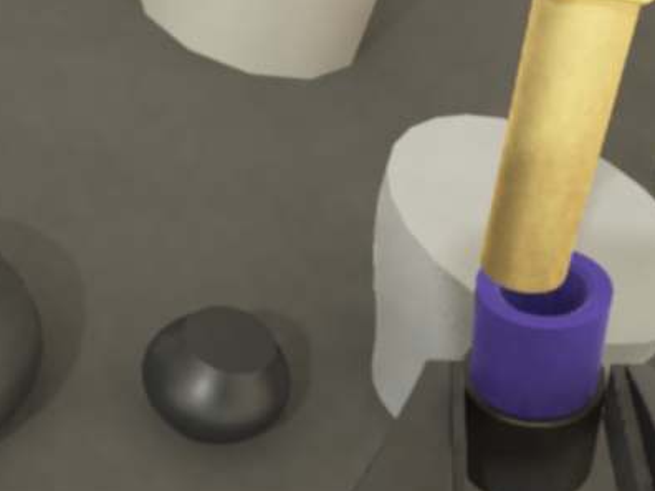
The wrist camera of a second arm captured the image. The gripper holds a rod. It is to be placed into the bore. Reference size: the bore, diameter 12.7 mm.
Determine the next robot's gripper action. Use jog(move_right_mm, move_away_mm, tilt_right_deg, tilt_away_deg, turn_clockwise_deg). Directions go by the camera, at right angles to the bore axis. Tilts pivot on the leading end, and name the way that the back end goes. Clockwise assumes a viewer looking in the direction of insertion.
jog(3.0, 14.6, -6, -3, 0)
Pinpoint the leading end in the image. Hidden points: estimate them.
(522, 266)
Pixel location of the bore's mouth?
(543, 284)
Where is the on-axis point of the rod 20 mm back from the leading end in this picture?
(557, 120)
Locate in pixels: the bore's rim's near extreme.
(541, 312)
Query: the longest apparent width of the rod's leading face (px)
87 px
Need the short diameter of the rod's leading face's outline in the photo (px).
48 px
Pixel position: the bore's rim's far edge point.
(546, 258)
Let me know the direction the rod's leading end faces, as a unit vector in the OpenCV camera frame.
[-0.09, 0.75, 0.65]
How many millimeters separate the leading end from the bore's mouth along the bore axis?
14 mm
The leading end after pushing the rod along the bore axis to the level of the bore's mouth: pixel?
(514, 349)
